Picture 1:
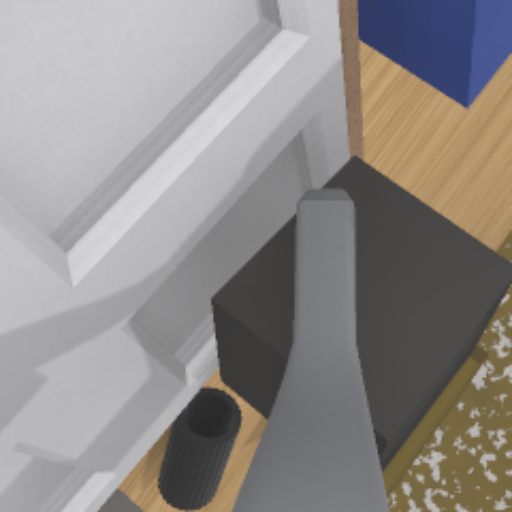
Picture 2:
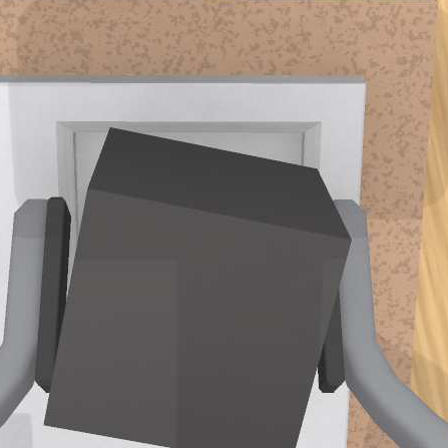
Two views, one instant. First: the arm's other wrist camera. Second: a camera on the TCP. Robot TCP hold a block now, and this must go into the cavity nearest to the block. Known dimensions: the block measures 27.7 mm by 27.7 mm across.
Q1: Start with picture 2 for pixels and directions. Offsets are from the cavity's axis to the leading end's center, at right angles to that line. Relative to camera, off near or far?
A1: Near
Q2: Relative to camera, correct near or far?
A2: Far
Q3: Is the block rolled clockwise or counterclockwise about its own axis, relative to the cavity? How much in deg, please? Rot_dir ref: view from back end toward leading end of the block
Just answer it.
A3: 12° clockwise
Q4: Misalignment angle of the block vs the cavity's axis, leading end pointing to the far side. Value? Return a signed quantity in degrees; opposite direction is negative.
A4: 0
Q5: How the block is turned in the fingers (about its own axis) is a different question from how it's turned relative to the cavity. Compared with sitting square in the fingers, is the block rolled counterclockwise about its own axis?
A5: no
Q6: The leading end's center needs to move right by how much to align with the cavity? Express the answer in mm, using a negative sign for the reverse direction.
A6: -0.6
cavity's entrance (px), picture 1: (248, 261)
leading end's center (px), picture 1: (284, 272)
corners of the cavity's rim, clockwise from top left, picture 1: (311, 127), (326, 220), (194, 375), (137, 320)
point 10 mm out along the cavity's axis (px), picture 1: (302, 304)
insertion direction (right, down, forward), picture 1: [-0.78, -0.56, 0.28]
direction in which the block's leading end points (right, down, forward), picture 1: [-0.78, -0.56, 0.28]
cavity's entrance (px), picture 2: (188, 246)
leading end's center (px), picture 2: (192, 245)
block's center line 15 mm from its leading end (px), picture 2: (193, 291)
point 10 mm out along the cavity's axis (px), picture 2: (188, 274)
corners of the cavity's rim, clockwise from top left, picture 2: (71, 135), (306, 136), (298, 349), (78, 349)
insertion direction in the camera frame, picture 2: [-0.01, -0.26, 0.97]
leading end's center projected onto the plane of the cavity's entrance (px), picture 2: (192, 232)
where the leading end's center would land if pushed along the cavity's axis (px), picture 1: (258, 252)
